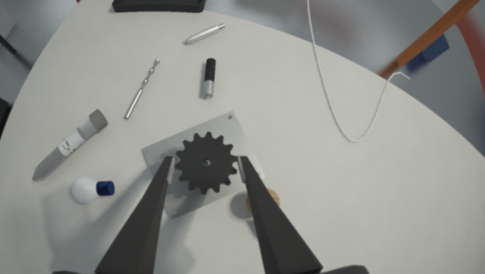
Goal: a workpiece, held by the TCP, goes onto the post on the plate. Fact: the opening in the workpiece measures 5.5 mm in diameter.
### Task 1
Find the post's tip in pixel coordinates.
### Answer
(205, 163)
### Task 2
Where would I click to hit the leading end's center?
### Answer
(206, 163)
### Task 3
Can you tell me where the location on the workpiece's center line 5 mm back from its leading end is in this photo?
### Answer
(206, 162)
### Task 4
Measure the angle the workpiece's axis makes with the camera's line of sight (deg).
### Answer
8 deg
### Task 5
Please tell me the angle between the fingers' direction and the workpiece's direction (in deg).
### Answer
39 deg
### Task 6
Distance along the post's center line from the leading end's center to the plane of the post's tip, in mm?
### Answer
Hard to tell when looking along the axis: probably 0 to 16 mm. A side view would settle it.
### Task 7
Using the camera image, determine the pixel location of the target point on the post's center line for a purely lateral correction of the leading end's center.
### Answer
(205, 163)
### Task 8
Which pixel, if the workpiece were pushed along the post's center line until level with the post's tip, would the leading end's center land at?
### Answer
(206, 164)
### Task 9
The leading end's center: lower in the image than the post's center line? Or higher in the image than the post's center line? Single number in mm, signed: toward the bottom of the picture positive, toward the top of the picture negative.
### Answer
0.3
